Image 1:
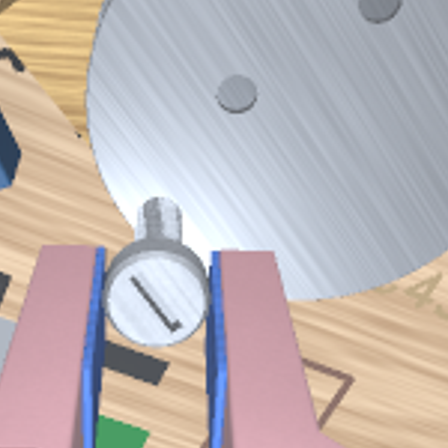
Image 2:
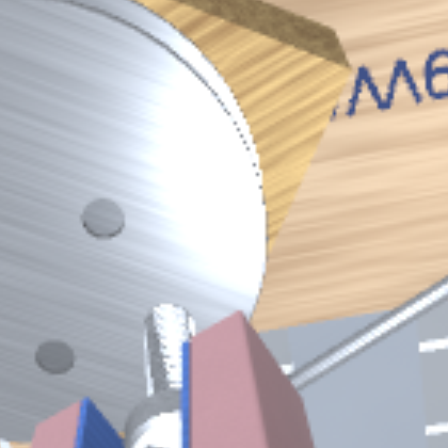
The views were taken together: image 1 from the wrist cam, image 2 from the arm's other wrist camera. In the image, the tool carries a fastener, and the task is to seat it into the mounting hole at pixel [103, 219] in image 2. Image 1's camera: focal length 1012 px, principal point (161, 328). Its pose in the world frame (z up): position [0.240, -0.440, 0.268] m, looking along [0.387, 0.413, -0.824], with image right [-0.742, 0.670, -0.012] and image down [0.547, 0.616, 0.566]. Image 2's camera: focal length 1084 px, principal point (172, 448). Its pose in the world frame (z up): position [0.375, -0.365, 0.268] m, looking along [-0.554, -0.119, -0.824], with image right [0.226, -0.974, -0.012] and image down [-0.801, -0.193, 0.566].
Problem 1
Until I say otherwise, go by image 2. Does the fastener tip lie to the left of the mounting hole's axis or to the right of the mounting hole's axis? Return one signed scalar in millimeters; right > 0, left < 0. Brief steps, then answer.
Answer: Tip at (168, 324), mounting hole at (103, 219)
Gap along the axis ≈ 60.6 mm
Pushed straight in, it lands at (172, 183)
Its miss has a component of 65.5 px right
Scale that way ≈ 4.87 px/mm
Offset = 65.5 / 4.87 = 13.4 mm
Answer: 13.4

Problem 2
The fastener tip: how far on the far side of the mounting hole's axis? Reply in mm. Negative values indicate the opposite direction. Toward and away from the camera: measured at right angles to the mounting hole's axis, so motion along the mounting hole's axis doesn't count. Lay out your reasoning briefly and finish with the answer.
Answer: Image 2: tip at (168, 324), mounting hole at (103, 219)
Image 1: tip at (159, 218), mounting hole at (237, 94)
Let g be the gap along the axis, d the offset away from image 2's camera, and s the offset to the right in image 2
s ≈ 13.4 mm
In image 2 it looks 14.2 mm out along the axis: 0.39 g + 0.92 d - 0.07 s = 14.2
In image 1 it looks 18.2 mm out along the axis: 0.37 g - 0.58 d - 0.72 s = 18.2
Solving: g = 60.7 mm, d = -9.3 mm
Answer: -9.3

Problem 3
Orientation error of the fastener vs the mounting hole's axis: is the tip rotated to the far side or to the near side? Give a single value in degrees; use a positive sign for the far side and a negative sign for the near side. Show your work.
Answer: If it were straight, the fastener would be seen about 28° from end-on
It's seen about 34° from end-on
Its tail end leans 34 - 28 = 6° to the far side, so its tip points to the near side
Answer: -6

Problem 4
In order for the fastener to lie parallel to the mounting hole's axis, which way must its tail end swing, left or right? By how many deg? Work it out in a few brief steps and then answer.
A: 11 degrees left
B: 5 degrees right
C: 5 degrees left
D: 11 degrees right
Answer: Tip at (168, 324)
20 mm back along its center line: (175, 402)
If it were straight, that would be at (166, 390)
The difference has a component of 11.1 px right
At about 7.0 px/mm, that's 11.1 / 7.0 = 1.6 mm
Its tail end leans asin(1.6 / 20) = 5° that way, so its tip points left
Answer: C
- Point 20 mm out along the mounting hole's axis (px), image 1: (242, 131)
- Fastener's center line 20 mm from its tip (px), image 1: (157, 266)
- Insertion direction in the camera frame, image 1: [0.01, -0.57, 0.82]
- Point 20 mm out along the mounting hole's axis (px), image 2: (96, 259)
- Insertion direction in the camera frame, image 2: [0.01, -0.57, 0.82]
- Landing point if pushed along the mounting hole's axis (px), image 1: (163, 85)

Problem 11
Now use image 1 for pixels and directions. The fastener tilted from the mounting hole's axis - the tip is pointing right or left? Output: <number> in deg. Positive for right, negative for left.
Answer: -1
